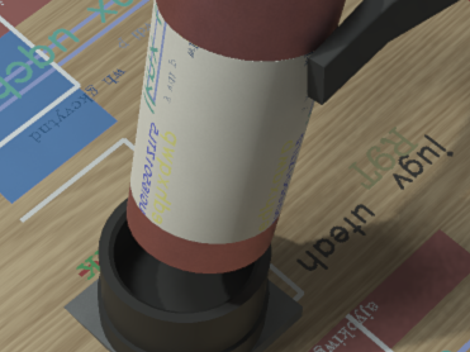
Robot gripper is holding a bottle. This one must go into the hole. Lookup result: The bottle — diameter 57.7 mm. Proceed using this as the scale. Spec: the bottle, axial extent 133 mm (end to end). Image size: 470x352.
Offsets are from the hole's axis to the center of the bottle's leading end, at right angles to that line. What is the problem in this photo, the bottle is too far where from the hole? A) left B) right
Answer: B
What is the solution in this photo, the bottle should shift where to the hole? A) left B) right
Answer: A
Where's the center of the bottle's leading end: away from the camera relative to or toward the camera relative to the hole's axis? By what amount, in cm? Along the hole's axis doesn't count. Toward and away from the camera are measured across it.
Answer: 0.32 cm toward
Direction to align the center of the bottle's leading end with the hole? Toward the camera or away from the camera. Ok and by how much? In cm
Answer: 0.32 cm away
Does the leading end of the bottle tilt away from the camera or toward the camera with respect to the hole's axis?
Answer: toward
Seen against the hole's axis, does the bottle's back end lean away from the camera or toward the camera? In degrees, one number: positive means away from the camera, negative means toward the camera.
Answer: 8
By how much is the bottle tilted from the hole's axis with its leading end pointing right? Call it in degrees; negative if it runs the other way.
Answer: -6
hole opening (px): (184, 248)
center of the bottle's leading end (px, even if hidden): (199, 220)
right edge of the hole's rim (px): (256, 251)
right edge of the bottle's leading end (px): (268, 228)
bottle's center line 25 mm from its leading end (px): (210, 173)
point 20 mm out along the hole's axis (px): (185, 219)
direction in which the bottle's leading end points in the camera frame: [-0.06, 0.57, 0.82]
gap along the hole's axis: 2.37 cm
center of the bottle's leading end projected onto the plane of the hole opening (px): (197, 255)
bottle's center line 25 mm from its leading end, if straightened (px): (202, 179)
